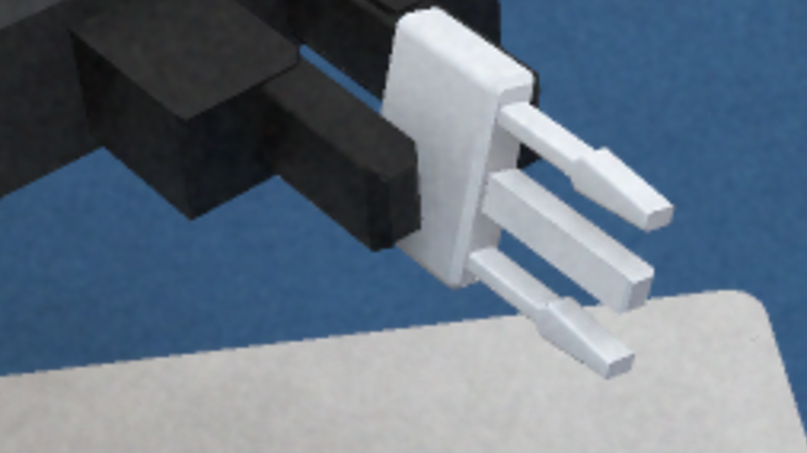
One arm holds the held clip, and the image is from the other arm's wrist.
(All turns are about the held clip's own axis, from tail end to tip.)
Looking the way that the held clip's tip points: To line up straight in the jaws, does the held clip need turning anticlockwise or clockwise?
clockwise
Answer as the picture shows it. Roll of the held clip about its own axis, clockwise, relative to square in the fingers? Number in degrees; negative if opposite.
+16
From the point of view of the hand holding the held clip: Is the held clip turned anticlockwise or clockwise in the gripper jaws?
anticlockwise
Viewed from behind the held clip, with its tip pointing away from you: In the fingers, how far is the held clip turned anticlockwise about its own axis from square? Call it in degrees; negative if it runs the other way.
+16
